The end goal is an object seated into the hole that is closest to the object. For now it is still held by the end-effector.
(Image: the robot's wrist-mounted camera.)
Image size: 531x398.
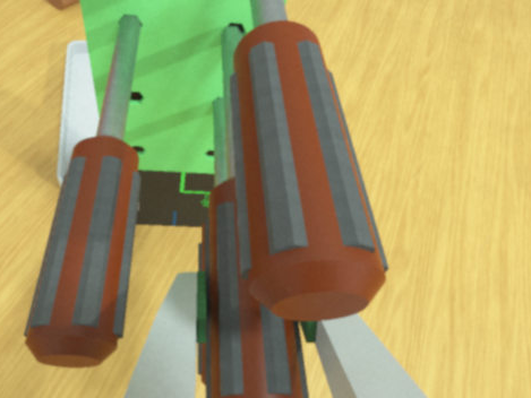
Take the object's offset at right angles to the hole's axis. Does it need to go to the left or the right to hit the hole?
right
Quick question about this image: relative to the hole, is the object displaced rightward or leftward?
It's displaced leftward.
